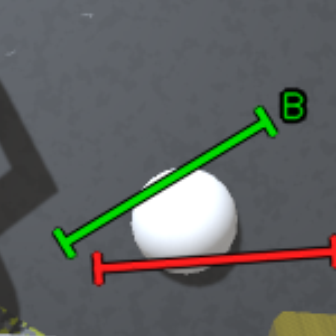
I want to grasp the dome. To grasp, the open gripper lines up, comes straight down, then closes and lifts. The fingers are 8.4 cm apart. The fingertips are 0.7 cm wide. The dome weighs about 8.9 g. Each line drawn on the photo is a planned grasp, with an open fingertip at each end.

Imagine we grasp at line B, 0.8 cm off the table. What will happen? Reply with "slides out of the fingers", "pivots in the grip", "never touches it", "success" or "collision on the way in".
slides out of the fingers
